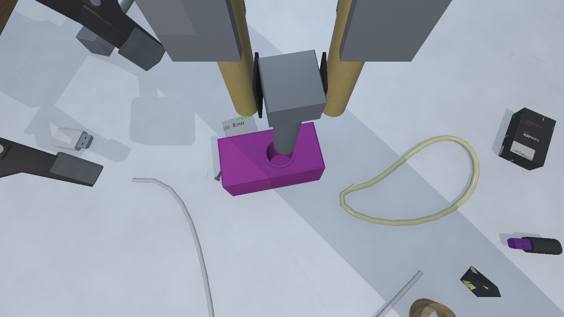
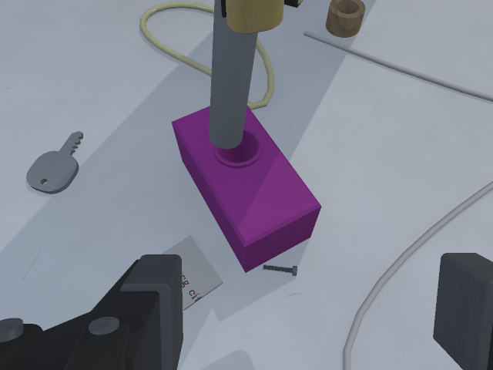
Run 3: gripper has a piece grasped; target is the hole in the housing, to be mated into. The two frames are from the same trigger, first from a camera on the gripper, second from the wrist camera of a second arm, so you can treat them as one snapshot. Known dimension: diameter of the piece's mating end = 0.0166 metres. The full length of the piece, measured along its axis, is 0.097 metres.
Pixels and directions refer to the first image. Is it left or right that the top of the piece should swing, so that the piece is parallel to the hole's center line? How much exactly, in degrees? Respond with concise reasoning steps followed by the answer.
Tip at [284, 144]
50 mm back along its center line: [286, 121]
If it were straight, that would be at [283, 110]
The difference has a component of 3.1 px right
At about 1.73 px/mm, that's 3.1 / 1.73 = 1.8 mm
Its top leans asin(1.8 / 50) = 2° that way, so its tip points left
=> 2° left
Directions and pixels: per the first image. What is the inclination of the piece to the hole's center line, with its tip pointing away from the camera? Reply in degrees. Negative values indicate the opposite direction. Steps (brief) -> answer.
Tip at [284, 144]
50 mm back along its center line: [286, 121]
If it were straight, that would be at [283, 110]
The difference has a component of 11.0 px closer to the camera
At about 1.53 px/mm, that's 11.0 / 1.53 = 7.2 mm
Its top leans asin(7.2 / 50) = 8° that way, so its tip points farther from the camera
=> 8
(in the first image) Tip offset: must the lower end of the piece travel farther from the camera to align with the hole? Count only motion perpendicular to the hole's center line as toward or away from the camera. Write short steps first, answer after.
The first image: tip at [284, 144], hole at [279, 152]
The second image: tip at [225, 136], hole at [237, 144]
Let g be the gap along the axis, d the offset away from the first image's camera, and s the offset to the right in the first image
s ≈ 4.2 mm
In the first image it looks 5.7 mm out along the axis: 0.36 g + 0.93 d - 0.03 s = 5.7
In the second image it looks 4.5 mm out along the axis: 0.59 g - 0.26 d + 0.76 s = 4.5
Solving: g = 4.3 mm, d = 4.6 mm
=> No
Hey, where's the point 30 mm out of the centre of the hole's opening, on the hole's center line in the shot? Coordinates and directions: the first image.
[277, 135]
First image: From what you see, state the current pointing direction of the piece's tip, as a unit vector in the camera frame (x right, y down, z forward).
[-0.02, 0.20, 0.98]
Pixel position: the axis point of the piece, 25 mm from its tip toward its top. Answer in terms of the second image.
[229, 97]
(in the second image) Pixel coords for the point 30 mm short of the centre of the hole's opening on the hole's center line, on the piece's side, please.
[235, 103]
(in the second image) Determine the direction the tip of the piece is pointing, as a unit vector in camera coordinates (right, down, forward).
[-0.11, 0.57, 0.81]
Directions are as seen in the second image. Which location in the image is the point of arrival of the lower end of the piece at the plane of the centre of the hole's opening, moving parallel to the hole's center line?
[226, 141]
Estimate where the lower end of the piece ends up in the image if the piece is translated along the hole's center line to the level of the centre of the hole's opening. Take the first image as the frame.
[284, 146]
